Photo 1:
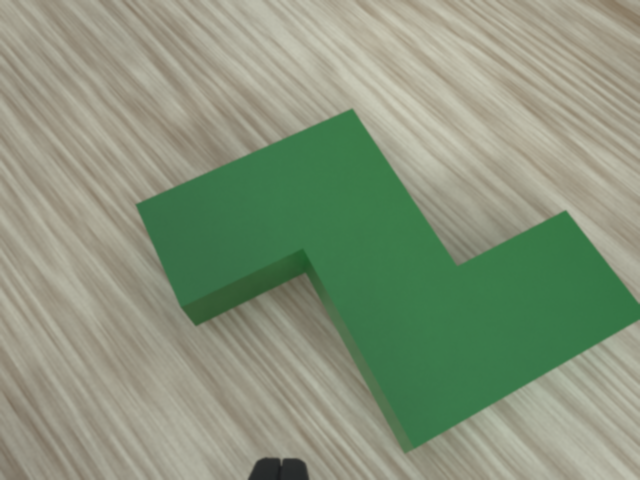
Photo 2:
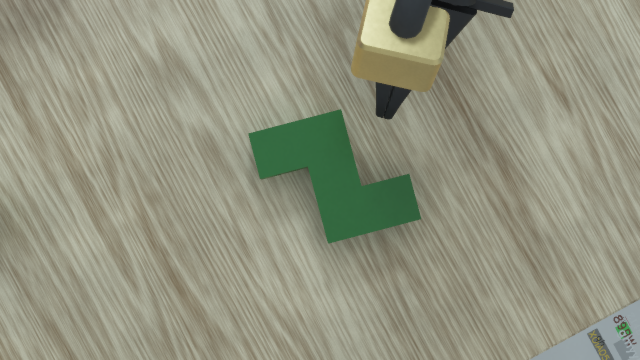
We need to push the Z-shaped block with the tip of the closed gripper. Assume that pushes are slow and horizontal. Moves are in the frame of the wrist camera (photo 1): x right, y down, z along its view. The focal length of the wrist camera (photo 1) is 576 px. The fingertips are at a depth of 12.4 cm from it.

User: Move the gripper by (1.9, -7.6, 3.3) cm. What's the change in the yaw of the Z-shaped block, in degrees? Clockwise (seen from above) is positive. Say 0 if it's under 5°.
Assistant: 29

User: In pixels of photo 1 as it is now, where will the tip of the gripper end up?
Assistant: (358, 140)

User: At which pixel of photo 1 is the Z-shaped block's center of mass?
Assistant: (376, 269)

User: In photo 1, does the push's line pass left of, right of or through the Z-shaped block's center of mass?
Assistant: Left of it
